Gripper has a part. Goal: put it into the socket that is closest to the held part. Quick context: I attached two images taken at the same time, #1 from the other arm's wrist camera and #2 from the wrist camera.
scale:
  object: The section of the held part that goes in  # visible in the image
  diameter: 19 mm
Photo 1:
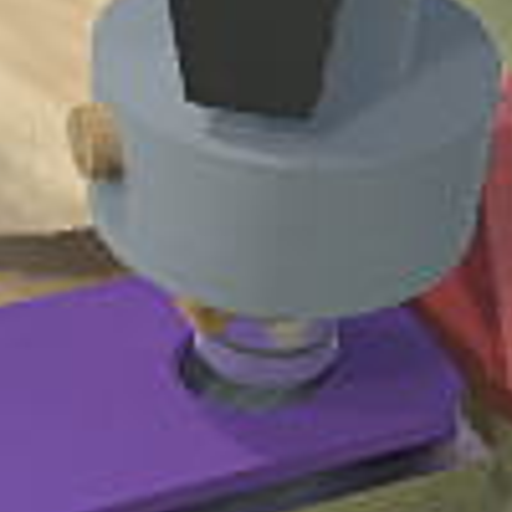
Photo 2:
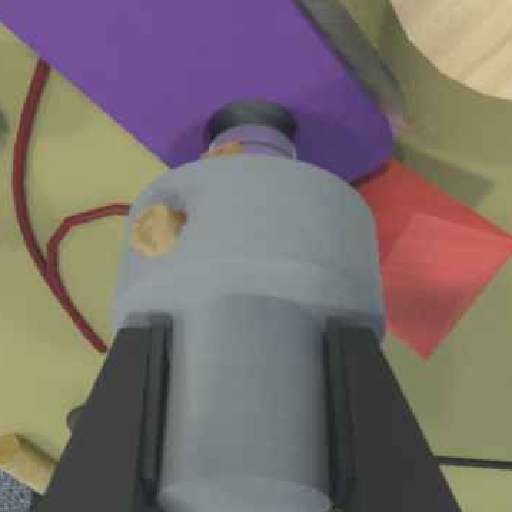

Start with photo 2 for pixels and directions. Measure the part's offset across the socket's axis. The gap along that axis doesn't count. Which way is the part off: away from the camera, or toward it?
away
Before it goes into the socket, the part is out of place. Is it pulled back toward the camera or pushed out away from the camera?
Pushed out
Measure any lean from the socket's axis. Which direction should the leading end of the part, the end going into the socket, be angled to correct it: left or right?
left
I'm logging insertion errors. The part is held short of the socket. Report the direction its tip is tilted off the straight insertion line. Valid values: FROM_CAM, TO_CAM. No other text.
TO_CAM
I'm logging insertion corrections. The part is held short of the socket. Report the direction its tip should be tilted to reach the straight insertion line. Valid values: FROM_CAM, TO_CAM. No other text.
FROM_CAM
